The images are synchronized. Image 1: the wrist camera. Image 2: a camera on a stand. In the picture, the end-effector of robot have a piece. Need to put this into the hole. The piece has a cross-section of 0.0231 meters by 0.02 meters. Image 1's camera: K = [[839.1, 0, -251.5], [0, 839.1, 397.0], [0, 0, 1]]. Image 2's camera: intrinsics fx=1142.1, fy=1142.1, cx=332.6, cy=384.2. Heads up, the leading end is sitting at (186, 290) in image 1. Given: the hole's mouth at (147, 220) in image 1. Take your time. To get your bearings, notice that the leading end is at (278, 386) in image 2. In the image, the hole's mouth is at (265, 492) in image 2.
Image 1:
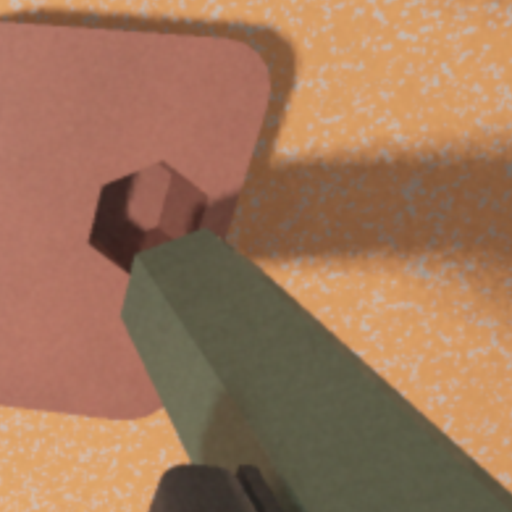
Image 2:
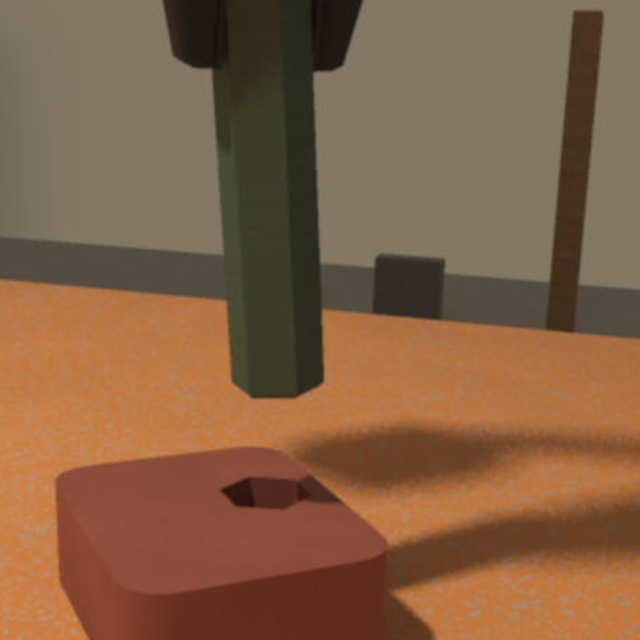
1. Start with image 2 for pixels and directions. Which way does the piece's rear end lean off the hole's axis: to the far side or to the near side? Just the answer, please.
Near side
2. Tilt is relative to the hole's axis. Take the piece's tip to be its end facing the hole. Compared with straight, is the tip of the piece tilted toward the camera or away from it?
The tip is tilted 2.2° away from the camera.
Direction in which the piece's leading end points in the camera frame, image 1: [0.24, -0.41, 0.88]
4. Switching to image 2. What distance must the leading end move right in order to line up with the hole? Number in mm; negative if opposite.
-2.6
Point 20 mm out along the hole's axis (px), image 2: (267, 419)
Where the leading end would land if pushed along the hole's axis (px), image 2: (275, 500)
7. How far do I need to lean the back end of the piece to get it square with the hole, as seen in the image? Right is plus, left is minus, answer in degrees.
3.7°
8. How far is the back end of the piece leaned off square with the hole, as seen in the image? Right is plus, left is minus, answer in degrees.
-3.7°
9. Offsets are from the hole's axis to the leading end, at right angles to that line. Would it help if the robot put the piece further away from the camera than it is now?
Yes
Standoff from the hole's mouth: 30.2 mm
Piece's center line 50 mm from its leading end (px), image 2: (268, 183)
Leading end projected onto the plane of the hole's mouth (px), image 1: (141, 247)
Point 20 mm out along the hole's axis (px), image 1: (175, 244)
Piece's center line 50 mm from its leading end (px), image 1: (275, 408)
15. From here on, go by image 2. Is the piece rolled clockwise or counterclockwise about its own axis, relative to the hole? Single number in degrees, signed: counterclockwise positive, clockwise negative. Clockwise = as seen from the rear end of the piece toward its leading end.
1.0
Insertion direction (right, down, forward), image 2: [-0.03, 0.96, 0.28]
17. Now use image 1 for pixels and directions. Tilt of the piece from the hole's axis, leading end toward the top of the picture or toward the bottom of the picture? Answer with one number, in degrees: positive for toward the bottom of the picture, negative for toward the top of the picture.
-0.3
